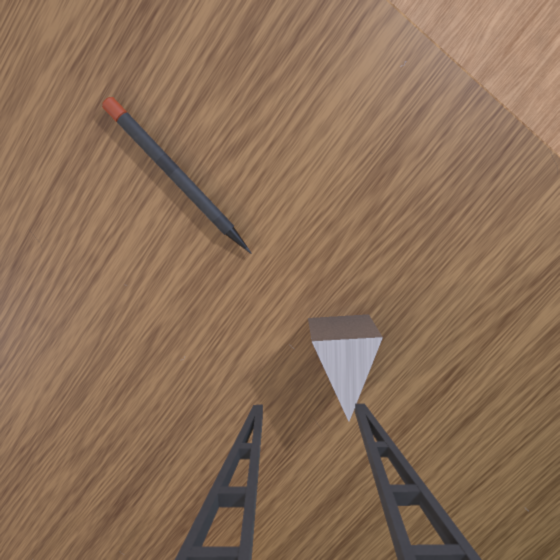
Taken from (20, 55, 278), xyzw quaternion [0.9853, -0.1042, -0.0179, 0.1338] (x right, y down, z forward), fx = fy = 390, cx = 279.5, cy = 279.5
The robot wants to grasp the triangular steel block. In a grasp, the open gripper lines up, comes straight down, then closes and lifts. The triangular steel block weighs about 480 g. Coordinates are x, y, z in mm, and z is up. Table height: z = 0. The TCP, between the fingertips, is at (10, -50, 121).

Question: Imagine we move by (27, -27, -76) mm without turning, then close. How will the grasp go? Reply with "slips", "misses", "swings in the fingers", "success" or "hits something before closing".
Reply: misses

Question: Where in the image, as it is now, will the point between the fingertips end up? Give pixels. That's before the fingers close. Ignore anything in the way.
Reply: (349, 369)

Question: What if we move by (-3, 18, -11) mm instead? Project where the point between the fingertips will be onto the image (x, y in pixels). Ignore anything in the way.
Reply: (293, 364)

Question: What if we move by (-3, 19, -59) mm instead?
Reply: (291, 324)
